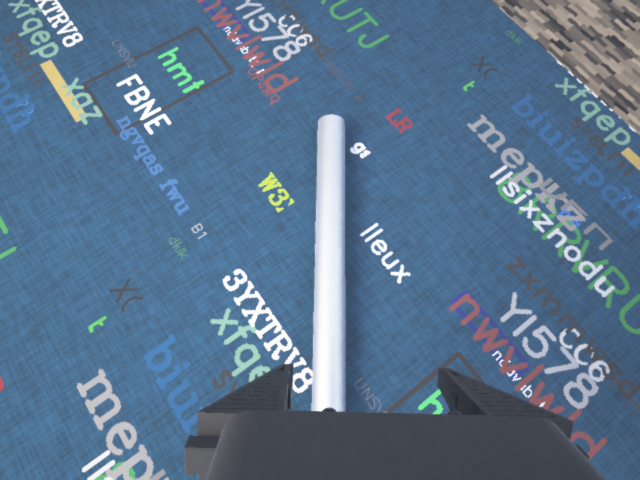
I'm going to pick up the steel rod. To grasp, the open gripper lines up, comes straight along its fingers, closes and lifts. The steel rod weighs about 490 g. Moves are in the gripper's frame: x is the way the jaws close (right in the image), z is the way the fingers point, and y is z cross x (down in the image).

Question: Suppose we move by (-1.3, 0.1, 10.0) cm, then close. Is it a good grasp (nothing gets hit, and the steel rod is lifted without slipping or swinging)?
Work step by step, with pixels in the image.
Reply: Open fingertips: (280, 291) and (369, 294)
Their height above the table: 0.7 cm
Way in: clear.
The fingers overlap it by 1.7 cm from their tips.
Width at the pads: 1.9 cm
Once gripped, the pads press on it head-on.
Weight: about 490 g
Center of mass: (330, 261)
The pads can hold that.
Answer: Yes

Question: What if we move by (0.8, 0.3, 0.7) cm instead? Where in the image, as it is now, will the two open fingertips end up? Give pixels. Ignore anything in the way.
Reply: (314, 370) and (451, 373)

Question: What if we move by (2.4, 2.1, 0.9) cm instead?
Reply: (349, 408) and (481, 411)
